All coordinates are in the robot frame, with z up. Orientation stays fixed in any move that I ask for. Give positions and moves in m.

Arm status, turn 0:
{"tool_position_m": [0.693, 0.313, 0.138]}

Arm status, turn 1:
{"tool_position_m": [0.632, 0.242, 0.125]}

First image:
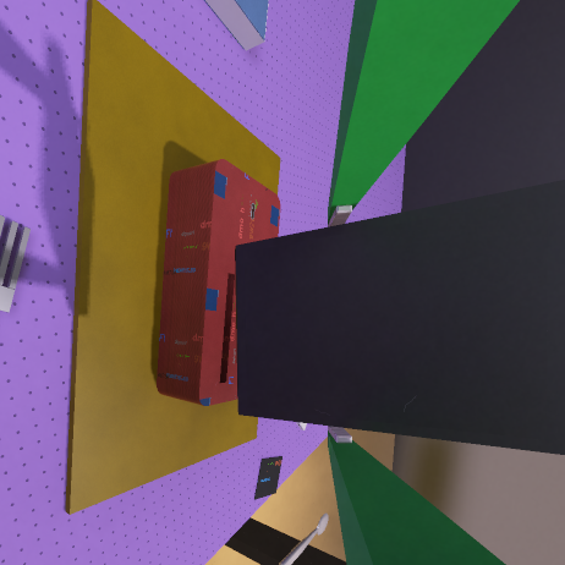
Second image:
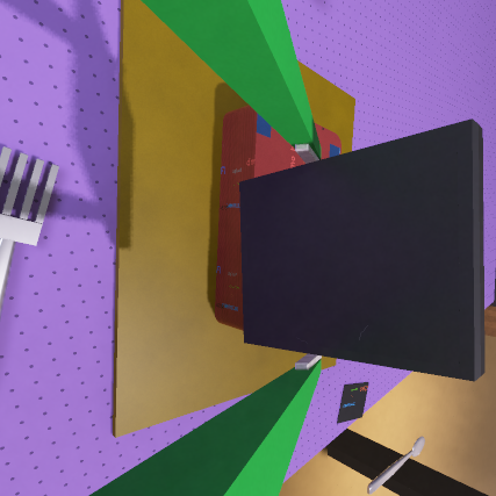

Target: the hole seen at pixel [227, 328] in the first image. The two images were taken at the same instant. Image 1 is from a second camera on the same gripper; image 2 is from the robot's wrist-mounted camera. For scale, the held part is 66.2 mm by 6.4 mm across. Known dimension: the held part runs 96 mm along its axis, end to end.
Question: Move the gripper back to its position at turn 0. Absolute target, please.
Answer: [0.693, 0.313, 0.138]
